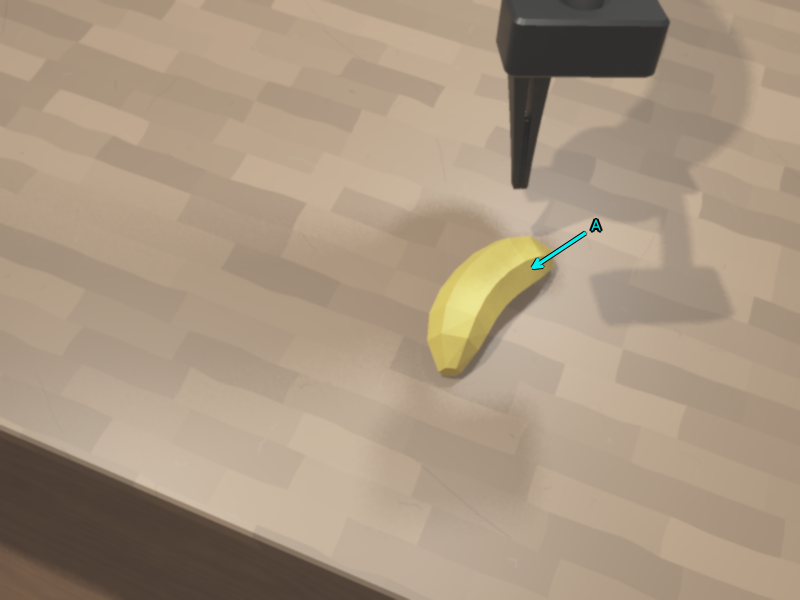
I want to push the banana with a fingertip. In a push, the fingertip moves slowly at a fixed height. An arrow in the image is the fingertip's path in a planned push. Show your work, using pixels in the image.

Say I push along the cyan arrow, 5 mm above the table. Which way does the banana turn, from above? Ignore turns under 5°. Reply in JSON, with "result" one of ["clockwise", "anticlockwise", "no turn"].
Center of mass: [485, 291]
Path: [584, 233] to [533, 267]
Looking along the push, its line passes 1 mm left of the center of mass.
That leaves almost no lever to turn it.
Answer: {"result": "no turn"}
